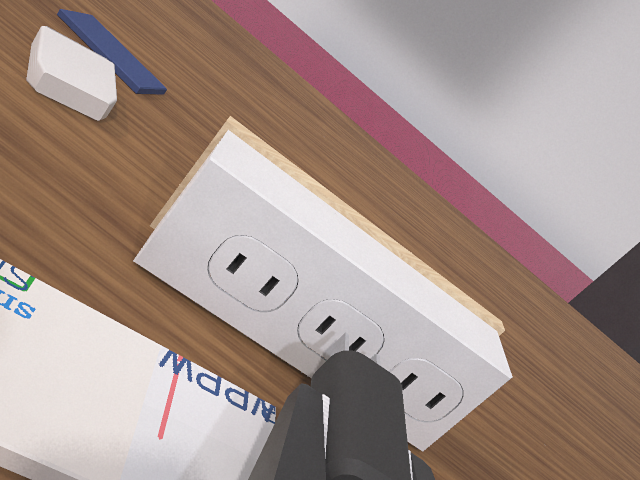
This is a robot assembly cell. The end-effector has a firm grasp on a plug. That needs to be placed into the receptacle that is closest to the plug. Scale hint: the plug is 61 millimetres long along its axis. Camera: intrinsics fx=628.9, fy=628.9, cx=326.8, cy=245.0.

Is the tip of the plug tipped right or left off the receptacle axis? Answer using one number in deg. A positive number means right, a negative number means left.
-1

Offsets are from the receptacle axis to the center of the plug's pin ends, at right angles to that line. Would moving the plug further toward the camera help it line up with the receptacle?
Yes

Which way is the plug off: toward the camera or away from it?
Away from the camera, 1 mm.

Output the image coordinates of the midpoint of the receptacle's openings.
(340, 335)

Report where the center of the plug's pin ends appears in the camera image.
(356, 349)

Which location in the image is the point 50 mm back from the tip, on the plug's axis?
(356, 470)

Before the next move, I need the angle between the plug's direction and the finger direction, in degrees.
1 degree

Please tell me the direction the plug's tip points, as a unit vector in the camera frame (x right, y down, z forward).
[0.04, -0.45, 0.89]

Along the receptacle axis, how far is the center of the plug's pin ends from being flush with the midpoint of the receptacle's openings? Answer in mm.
6 mm

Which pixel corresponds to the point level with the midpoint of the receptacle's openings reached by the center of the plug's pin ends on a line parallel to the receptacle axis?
(356, 338)
